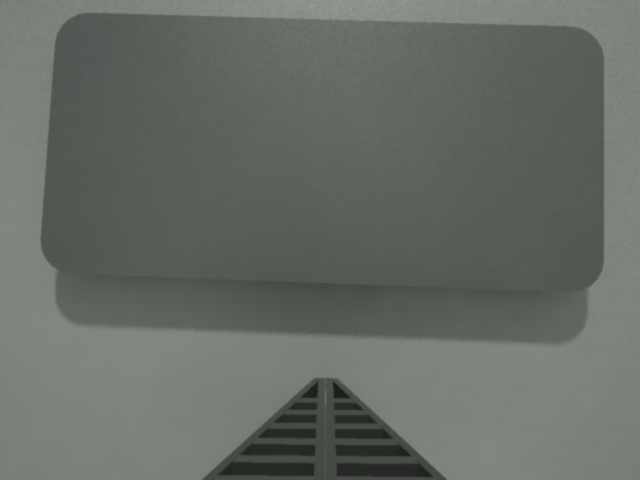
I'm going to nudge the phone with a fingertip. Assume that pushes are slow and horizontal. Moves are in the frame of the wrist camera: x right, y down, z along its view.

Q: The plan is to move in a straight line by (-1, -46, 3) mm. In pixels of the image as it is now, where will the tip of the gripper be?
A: (322, 208)

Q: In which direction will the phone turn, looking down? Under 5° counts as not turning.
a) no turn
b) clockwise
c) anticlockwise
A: a

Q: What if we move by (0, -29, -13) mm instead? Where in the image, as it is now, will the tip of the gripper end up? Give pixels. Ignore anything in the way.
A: (326, 279)

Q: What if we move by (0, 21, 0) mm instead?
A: (325, 466)
